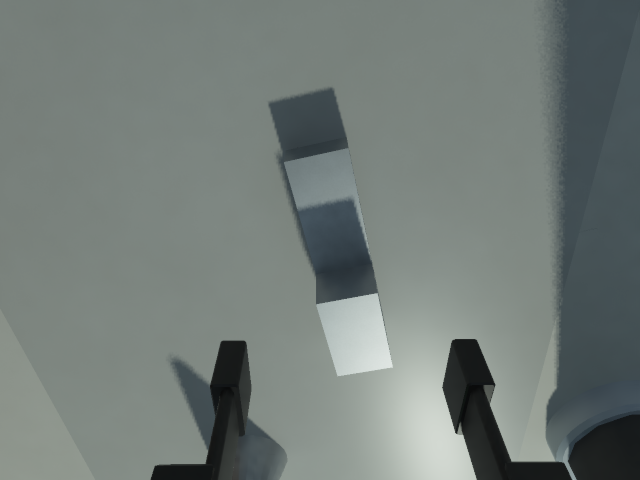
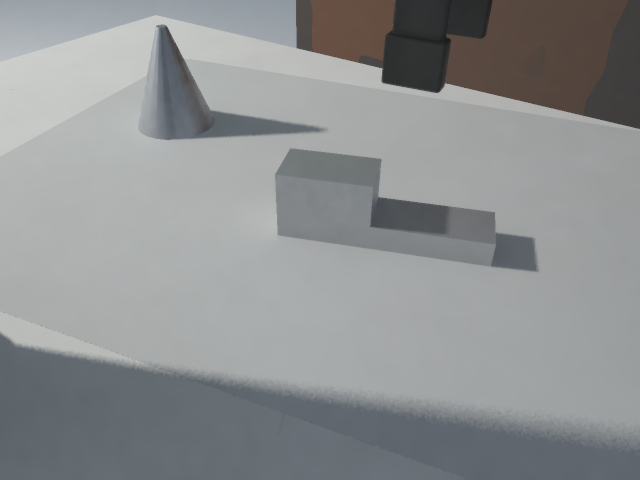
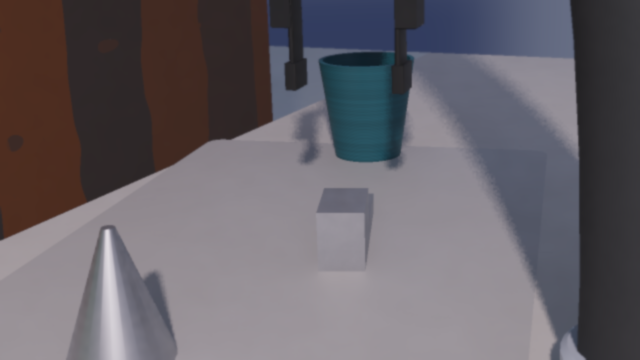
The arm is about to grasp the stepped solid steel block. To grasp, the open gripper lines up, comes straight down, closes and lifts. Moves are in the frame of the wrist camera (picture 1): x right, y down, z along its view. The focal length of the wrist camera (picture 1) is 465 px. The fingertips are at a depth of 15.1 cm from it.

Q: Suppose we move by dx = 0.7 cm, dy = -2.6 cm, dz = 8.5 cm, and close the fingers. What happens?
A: It's held firmly, and lifts cleanly.

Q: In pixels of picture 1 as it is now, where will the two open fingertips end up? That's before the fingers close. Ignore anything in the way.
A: [289, 269] and [415, 269]

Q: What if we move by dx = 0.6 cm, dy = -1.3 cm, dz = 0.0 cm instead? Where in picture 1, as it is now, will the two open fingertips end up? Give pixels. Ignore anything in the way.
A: [268, 326] and [465, 325]

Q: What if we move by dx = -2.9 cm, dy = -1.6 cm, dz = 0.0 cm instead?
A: [159, 316] and [356, 315]
